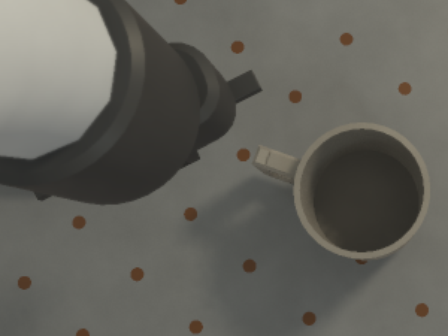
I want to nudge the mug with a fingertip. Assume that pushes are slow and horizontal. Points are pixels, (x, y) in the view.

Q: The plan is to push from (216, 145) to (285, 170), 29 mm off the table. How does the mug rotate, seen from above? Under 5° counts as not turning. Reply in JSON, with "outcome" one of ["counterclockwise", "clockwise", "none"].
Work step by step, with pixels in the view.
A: In the view, it goes mostly right.
The center of mass is at (355, 194).
The push's line passes through the center of mass.
Pushing right, through the center of mass, slides it with almost no turn.
Answer: {"outcome": "none"}
